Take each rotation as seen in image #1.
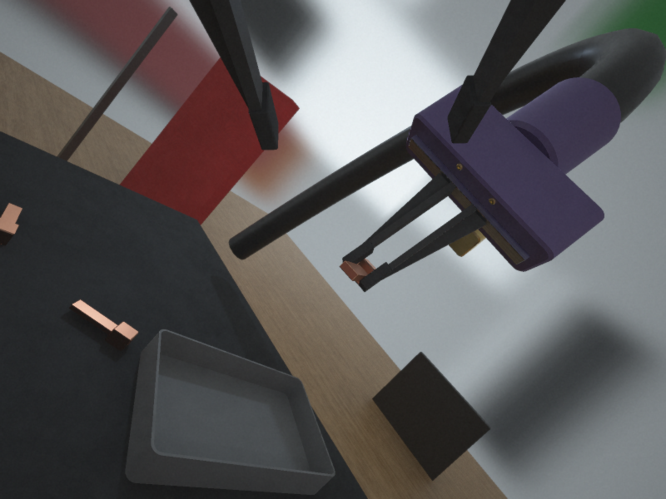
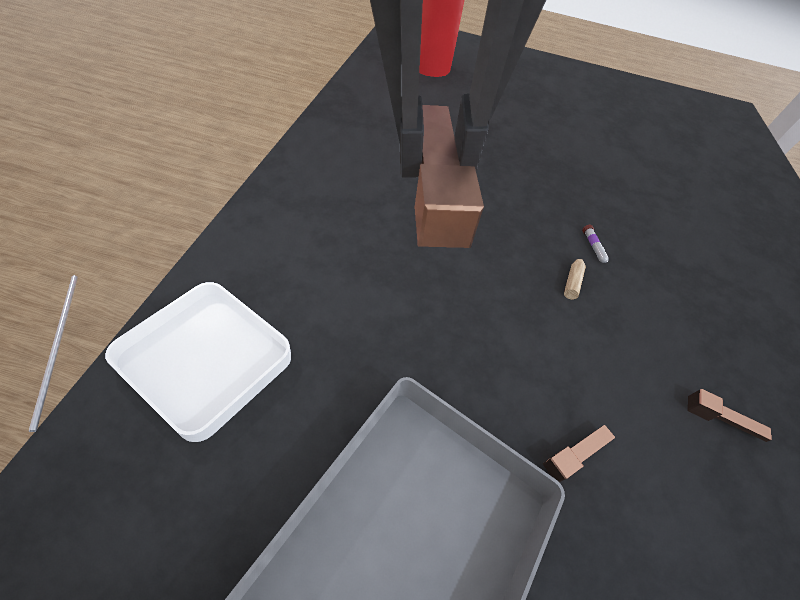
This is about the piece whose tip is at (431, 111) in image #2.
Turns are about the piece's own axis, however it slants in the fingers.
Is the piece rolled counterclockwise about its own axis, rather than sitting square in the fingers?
Yes
